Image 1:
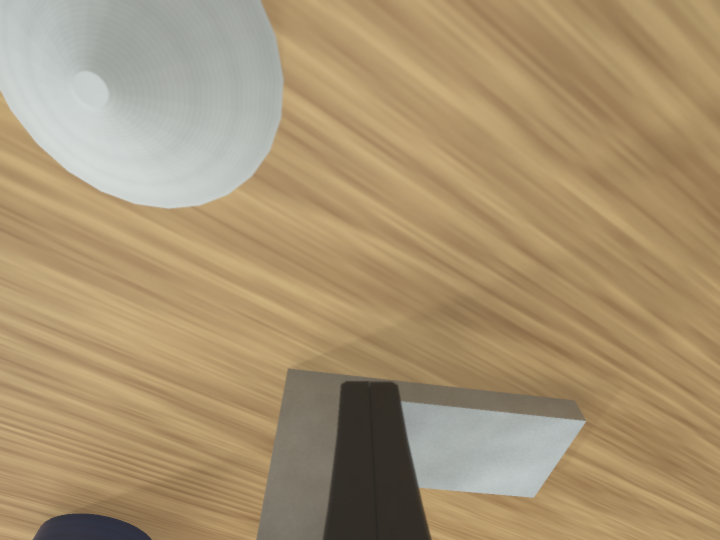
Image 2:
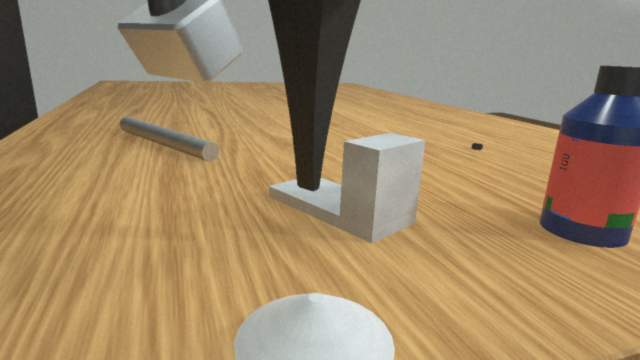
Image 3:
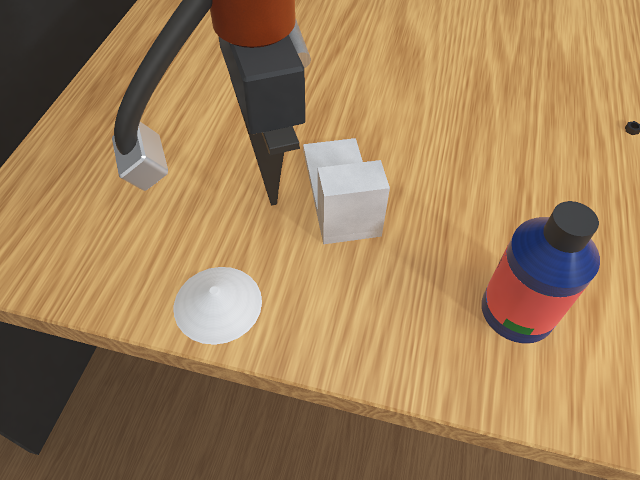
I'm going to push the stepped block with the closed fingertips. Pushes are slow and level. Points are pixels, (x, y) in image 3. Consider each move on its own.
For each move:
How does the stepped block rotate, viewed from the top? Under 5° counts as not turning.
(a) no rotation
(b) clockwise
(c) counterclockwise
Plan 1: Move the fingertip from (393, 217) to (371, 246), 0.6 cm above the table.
b
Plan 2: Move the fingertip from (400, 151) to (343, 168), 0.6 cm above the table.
c
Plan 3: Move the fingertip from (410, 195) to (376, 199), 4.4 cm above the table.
b
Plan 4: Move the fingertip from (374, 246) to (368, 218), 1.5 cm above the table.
c
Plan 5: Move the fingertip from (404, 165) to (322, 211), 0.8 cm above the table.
c
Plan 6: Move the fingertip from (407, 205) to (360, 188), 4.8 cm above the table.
b
